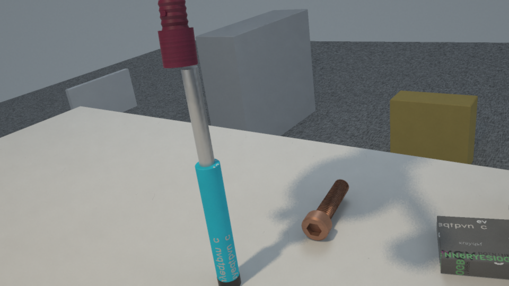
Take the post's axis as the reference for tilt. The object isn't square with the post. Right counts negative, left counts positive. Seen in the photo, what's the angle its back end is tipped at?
-3°
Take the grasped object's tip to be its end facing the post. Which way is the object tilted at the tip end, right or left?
Left
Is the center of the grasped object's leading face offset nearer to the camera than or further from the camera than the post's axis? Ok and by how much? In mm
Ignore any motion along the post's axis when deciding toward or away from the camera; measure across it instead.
Unclear from this view: probably between 13 mm nearer and 0 mm. I'd look again from closer, or from another side.
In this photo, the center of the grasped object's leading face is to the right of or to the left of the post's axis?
left
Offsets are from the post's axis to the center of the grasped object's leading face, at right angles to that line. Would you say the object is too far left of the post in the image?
Yes
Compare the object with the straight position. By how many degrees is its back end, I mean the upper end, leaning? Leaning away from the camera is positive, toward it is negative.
+8°
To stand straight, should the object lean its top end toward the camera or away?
toward
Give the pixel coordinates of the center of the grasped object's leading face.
(180, 65)
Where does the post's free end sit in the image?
(189, 67)
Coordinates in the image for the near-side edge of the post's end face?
(189, 69)
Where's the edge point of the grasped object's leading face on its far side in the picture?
(180, 64)
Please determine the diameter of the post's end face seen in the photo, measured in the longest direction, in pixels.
17 px
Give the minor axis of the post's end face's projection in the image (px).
4 px
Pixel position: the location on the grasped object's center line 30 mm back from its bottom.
(173, 17)
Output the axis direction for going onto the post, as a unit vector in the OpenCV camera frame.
[0.13, 0.91, 0.40]
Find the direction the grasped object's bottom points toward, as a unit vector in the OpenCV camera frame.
[0.10, 0.96, 0.26]
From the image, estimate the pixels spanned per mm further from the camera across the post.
0.3
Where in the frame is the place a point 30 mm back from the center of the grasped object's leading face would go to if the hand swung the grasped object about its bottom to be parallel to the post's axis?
(171, 17)
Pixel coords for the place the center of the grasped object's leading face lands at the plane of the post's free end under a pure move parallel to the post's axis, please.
(181, 70)
